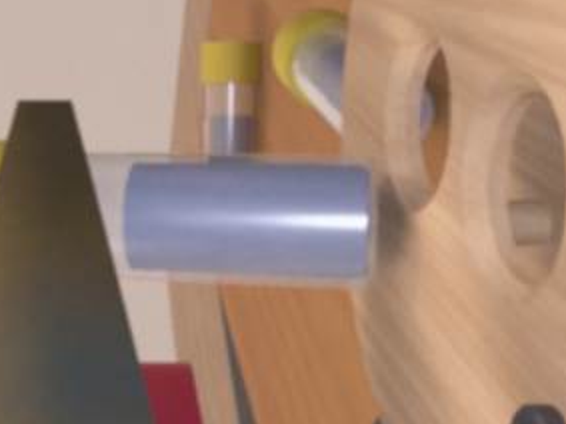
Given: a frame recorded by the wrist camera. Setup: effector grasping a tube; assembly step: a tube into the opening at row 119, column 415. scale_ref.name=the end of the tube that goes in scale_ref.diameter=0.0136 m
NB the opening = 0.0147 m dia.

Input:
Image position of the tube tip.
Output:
(376,222)
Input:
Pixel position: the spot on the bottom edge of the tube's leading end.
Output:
(375,283)
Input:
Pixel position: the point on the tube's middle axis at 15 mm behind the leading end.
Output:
(226,218)
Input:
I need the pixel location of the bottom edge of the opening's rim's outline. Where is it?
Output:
(414,196)
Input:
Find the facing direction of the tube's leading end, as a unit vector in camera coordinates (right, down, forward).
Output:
[0.96, 0.02, -0.29]
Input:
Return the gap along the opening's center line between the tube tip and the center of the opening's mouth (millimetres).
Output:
1.9 mm
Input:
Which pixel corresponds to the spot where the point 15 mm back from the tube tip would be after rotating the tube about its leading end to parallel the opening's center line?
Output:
(227,222)
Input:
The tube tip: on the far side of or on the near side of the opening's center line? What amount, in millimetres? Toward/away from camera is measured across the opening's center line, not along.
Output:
far side, 5.0 mm
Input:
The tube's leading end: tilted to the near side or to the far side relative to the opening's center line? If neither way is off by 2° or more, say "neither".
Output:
near side
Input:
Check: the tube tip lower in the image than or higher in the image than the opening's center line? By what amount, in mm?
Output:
lower, 10.1 mm
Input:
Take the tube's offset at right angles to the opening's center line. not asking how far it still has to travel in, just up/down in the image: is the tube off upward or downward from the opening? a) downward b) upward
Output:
a
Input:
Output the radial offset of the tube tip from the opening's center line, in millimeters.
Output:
11.3 mm
